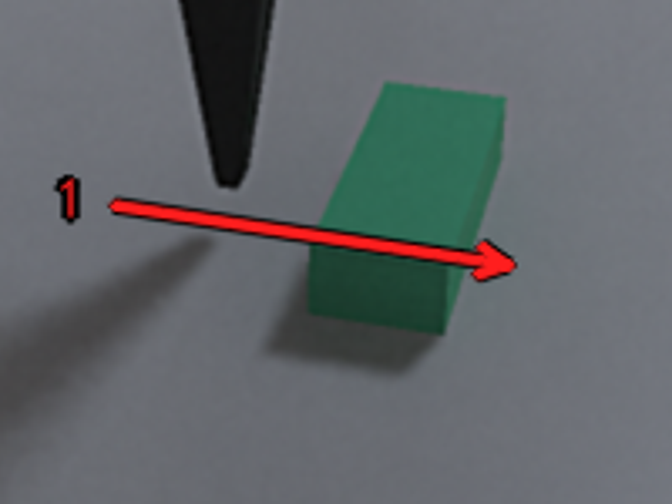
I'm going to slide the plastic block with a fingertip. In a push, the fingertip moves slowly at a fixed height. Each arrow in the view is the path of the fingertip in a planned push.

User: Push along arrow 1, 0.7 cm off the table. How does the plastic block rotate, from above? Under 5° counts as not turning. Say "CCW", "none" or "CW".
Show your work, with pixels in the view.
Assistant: The push goes from [115, 205] to [507, 264].
In the view, it goes mostly right.
The center of mass is at [412, 199].
The push's line passes below the center of mass.
Pushing right, below the center of mass, turns it counterclockwise.
Answer: CCW
